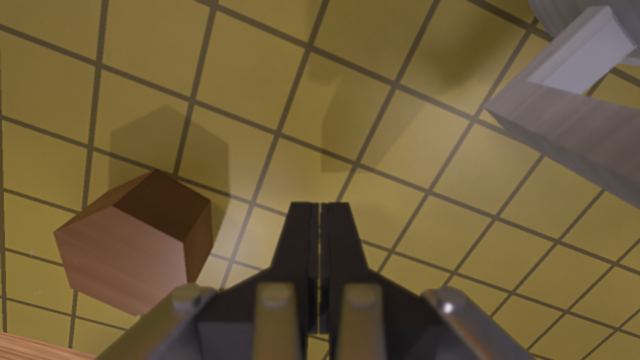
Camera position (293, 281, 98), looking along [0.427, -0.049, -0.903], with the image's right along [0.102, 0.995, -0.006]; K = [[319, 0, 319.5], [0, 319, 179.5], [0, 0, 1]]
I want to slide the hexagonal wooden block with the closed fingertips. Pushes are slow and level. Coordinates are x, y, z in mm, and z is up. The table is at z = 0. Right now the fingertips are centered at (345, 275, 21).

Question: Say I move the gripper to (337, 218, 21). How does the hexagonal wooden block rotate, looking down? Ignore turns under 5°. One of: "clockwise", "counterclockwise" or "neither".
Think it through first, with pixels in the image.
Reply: The push goes from (319, 227) to (120, 221).
In the image, it goes mostly left.
The center of mass is at (145, 240). Projected to the push's height, it's at (132, 256).
The push's line passes above the center of mass.
Pushing left, above the center of mass, turns it counterclockwise.
Answer: counterclockwise

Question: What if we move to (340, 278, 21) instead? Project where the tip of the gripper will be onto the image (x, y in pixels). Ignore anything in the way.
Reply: (326, 211)

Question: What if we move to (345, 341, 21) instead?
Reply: (552, 208)

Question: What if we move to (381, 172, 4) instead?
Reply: (73, 301)

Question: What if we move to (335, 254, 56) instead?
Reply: (196, 303)
